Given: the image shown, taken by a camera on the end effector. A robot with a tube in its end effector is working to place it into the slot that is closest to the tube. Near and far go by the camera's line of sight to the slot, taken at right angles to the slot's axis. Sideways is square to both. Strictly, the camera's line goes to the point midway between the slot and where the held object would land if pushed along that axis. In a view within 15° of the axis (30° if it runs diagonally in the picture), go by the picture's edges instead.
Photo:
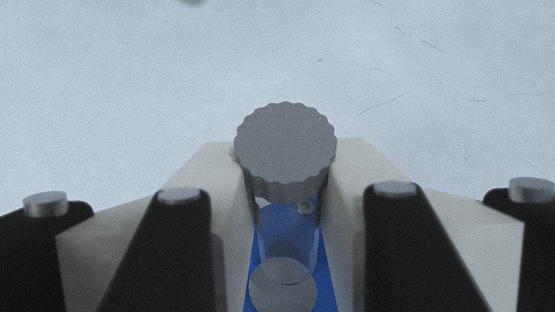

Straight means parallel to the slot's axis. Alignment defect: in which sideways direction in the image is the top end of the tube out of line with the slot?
Left
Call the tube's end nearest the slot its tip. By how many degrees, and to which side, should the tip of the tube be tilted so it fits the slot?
9.7° to the left
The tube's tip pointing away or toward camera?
away
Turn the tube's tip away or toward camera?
toward
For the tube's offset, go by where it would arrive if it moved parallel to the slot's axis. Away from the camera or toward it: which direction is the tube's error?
Away from the camera.
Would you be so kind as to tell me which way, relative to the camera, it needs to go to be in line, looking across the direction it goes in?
Toward the camera
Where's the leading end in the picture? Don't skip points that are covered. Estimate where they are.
(288, 260)
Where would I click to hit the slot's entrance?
(283, 286)
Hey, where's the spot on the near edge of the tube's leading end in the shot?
(279, 282)
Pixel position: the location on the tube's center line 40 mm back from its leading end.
(286, 168)
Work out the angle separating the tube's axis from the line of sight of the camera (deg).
23.4°
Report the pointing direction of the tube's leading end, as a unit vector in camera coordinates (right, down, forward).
[0.03, 0.58, 0.81]
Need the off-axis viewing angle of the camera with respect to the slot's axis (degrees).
23.0°
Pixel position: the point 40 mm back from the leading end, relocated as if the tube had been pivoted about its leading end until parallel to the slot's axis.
(328, 168)
